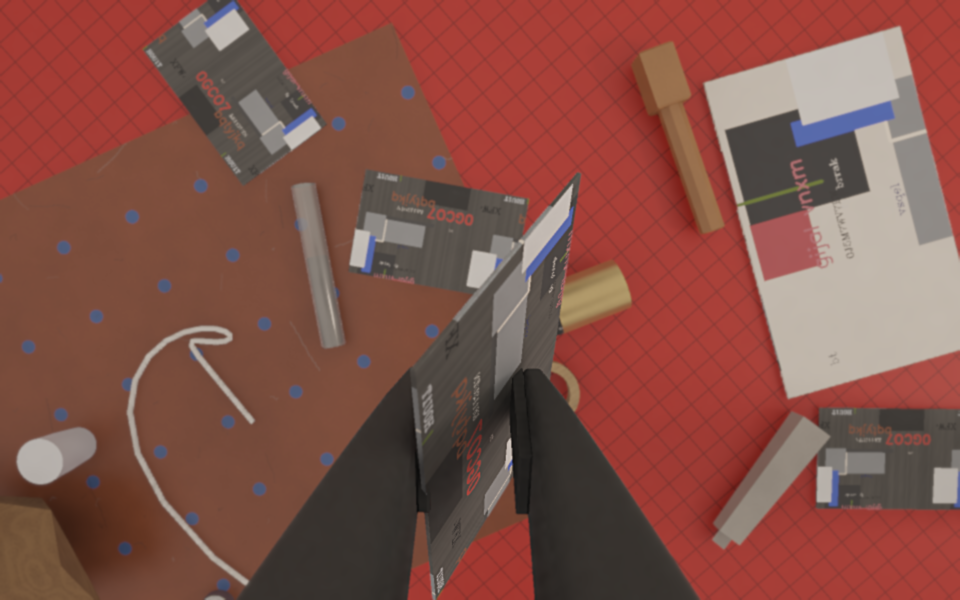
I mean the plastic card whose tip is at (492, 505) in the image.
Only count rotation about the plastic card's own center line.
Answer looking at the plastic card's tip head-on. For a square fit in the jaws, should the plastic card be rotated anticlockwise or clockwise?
Clockwise
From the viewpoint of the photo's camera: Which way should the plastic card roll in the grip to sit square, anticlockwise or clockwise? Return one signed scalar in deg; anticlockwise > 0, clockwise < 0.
30
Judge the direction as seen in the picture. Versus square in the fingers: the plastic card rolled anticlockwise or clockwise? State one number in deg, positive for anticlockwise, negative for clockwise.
-30
